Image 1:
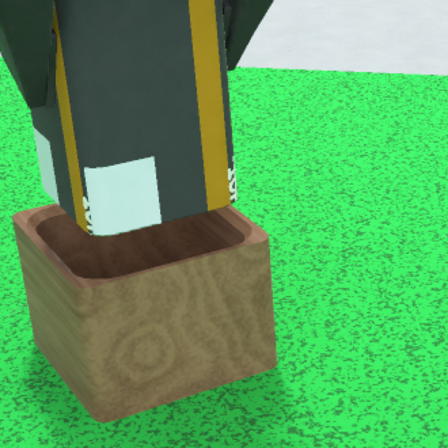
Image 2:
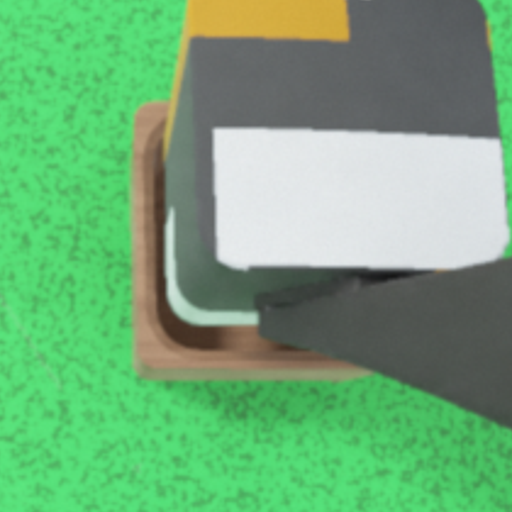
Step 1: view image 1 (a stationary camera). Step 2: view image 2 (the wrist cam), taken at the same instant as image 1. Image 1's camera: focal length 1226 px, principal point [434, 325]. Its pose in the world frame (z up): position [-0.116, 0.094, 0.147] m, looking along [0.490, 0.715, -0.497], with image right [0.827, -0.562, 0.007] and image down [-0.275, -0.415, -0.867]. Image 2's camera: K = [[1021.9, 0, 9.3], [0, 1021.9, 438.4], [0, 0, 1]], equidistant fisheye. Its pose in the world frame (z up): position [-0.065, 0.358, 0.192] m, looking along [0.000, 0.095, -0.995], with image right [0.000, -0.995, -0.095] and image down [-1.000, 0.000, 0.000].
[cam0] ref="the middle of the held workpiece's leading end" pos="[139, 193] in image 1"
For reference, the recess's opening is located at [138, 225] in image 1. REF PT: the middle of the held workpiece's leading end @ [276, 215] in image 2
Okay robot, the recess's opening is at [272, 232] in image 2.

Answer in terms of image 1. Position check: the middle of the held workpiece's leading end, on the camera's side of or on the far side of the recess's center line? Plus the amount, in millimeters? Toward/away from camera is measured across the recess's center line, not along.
far side, 1 mm

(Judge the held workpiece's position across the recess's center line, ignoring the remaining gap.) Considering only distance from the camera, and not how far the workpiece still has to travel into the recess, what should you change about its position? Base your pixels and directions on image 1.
Move it closer to the camera

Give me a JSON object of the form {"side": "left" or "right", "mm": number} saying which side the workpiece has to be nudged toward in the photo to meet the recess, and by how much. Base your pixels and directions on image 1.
{"side": "left", "mm": 1}

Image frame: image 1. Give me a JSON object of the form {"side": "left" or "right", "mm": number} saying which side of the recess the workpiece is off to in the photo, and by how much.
{"side": "right", "mm": 1}
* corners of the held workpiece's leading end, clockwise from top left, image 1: [39, 185], [179, 154], [243, 202], [94, 239]
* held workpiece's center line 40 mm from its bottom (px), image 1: [117, 9]
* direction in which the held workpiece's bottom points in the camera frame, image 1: [-0.01, 0.87, 0.50]
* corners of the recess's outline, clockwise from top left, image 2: [152, 118], [378, 124], [389, 351], [156, 349]
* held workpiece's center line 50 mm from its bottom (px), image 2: [350, 114]
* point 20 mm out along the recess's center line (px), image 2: [294, 204]
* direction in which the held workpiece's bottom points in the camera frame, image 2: [0.10, 0.00, 1.00]
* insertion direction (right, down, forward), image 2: [0.10, 0.00, 1.00]
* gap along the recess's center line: 7 mm
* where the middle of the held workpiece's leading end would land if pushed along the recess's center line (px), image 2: [269, 224]
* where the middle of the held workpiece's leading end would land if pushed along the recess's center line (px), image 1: [143, 223]
